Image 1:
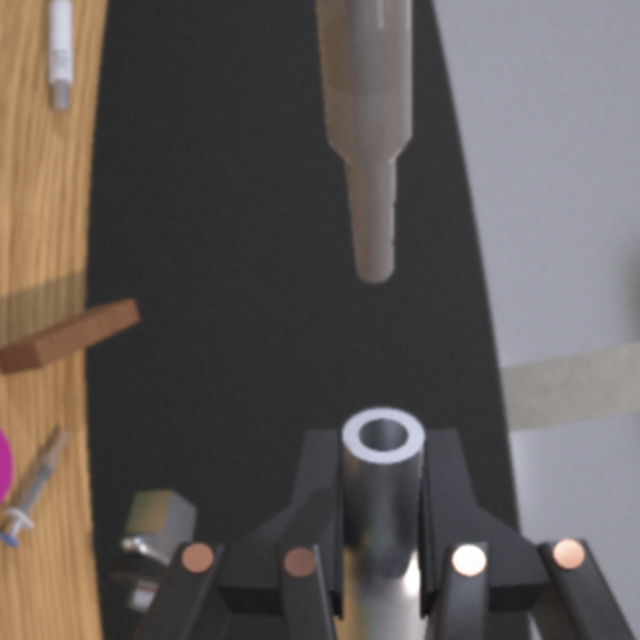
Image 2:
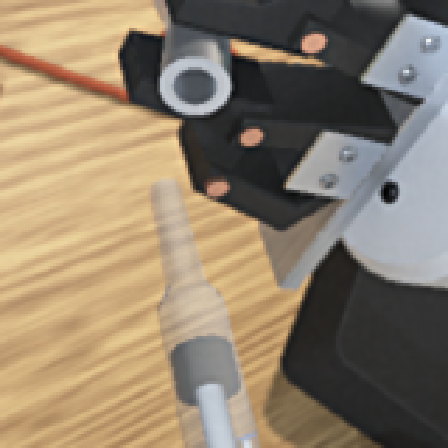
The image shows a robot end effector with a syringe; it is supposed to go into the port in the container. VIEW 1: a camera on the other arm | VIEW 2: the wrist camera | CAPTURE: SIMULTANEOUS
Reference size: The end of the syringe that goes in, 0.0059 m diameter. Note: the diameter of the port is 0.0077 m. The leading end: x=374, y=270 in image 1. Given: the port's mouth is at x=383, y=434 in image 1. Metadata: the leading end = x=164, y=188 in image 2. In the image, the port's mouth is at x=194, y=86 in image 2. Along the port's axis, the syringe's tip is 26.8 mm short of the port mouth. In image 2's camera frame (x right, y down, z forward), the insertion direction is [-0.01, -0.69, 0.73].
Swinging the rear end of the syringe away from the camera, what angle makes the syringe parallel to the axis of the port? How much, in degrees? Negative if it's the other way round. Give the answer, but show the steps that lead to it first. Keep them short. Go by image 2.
If it were straight, the syringe would be seen about 42° from end-on
It's seen about 50° from end-on
Its rear end leans 50 - 42 = 8° farther from the camera, so its leading end points closer to the camera
Answer: -8

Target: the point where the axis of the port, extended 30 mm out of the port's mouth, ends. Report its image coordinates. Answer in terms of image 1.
x=388, y=260

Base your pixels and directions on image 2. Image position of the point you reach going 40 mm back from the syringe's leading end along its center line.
x=217, y=423

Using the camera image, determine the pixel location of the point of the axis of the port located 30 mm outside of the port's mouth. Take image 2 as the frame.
x=187, y=203

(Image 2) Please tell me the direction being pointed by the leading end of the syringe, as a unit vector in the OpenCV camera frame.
[-0.22, -0.78, 0.59]

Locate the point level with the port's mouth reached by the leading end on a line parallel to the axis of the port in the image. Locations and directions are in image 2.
x=174, y=86

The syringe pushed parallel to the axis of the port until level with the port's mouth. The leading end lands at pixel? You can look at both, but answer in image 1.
x=372, y=420

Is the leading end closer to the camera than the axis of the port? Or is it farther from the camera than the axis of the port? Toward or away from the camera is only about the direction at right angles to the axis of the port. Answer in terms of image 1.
Farther

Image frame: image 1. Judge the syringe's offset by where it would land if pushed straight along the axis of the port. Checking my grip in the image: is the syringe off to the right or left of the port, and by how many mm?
Left, 1.8 mm

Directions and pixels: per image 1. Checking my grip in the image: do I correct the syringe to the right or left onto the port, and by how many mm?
Right, 1.8 mm
